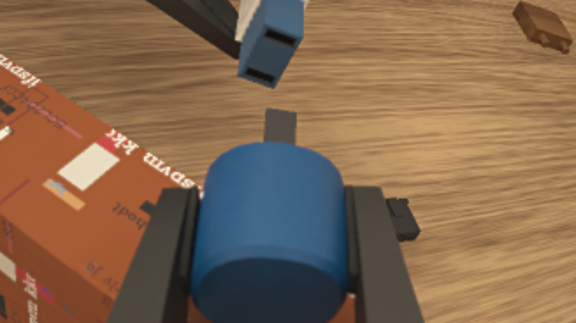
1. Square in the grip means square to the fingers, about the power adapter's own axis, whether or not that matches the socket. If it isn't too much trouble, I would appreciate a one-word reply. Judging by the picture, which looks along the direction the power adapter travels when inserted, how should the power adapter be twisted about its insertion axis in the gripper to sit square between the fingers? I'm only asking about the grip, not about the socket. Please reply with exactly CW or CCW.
CCW
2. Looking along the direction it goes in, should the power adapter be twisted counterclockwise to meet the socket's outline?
No.
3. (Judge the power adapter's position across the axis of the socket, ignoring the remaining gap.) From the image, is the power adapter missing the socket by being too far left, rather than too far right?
No
